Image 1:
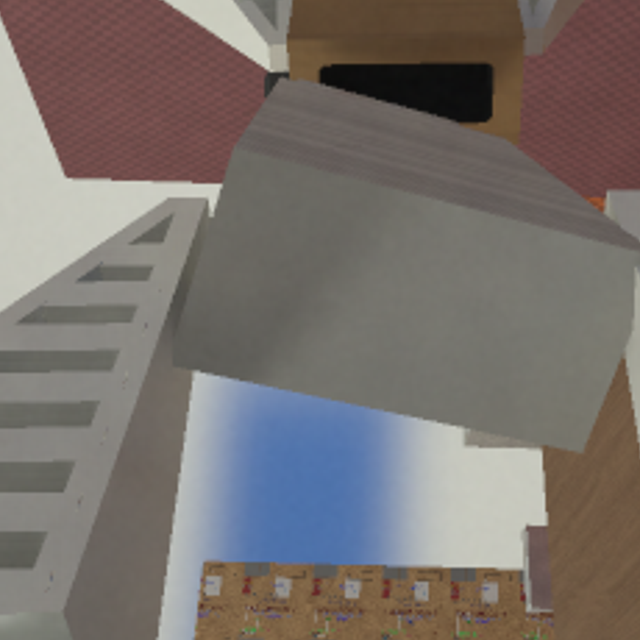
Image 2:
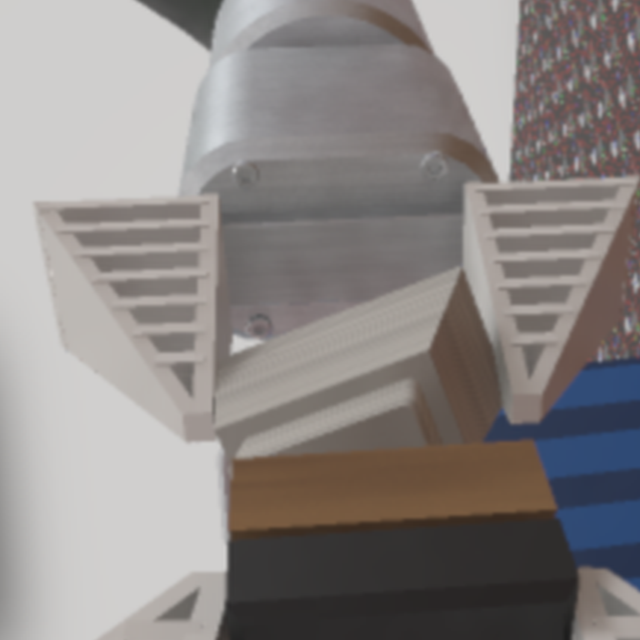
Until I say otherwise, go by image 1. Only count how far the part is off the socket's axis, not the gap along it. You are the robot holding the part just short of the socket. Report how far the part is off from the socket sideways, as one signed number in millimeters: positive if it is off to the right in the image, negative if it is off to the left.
-5.5 mm
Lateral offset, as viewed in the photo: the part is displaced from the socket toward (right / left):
Left
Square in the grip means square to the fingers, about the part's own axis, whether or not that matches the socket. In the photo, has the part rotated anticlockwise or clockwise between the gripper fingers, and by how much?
It has rotated 19° clockwise between the fingers.
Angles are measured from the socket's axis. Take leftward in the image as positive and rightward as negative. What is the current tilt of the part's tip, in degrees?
7°
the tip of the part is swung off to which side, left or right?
left
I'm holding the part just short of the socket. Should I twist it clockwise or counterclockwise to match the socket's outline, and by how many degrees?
Counterclockwise, 21 degrees.
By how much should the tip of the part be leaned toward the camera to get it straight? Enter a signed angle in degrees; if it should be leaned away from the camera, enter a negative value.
18°
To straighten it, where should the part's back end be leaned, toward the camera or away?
It should be leaned away from the camera.
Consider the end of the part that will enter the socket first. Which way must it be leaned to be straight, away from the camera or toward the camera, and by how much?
Toward the camera, 18°
